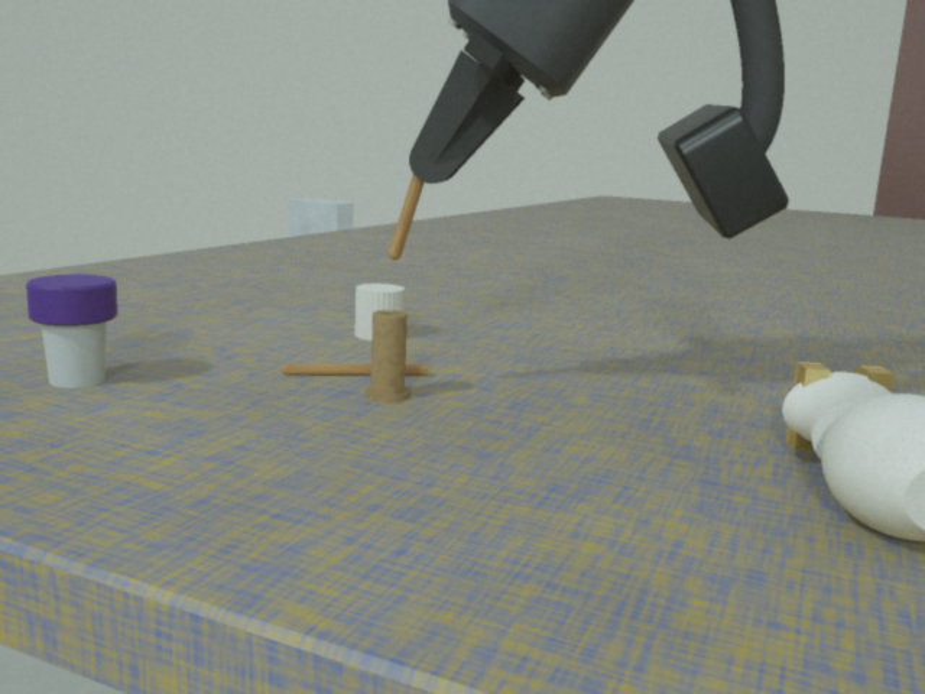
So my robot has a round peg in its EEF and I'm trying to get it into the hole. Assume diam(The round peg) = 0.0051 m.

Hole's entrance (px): (390, 313)
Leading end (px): (392, 259)
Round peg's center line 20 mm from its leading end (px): (408, 209)
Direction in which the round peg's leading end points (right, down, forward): [-0.32, 0.92, 0.22]
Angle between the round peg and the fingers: 17°
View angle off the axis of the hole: 79°
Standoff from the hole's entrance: 20.5 mm
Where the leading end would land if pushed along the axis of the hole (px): (391, 312)
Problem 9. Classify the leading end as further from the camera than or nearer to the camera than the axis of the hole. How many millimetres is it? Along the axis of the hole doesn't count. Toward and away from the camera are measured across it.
Unclear from this view: somewhere between 6.0 mm nearer and 6.0 mm further. A closer look or another angle would help.
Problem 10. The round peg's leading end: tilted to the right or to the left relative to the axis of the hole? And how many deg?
16° left
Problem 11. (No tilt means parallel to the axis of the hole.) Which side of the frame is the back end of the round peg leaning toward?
Right
